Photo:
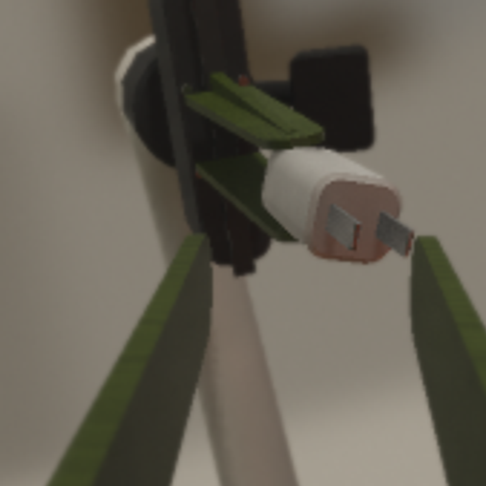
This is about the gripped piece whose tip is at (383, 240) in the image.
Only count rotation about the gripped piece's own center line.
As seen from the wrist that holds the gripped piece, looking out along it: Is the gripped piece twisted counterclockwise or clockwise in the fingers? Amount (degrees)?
19° counterclockwise
